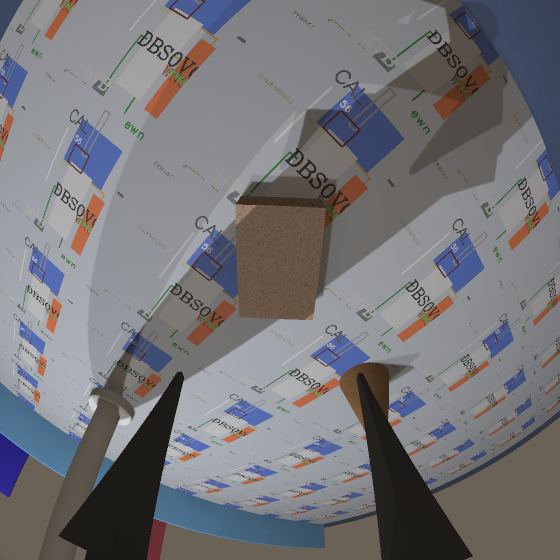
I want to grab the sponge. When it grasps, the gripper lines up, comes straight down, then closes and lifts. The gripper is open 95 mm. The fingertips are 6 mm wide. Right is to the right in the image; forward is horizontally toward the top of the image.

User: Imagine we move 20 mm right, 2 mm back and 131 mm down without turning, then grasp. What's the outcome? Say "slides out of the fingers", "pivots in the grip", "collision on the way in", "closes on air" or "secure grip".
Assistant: collision on the way in

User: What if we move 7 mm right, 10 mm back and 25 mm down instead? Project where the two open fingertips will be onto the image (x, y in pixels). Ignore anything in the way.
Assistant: (206, 356) and (357, 355)

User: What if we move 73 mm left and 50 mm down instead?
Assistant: (115, 314) and (234, 318)

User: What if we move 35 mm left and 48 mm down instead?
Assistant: (156, 319) and (291, 321)

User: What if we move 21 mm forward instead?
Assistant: (174, 347) and (364, 347)
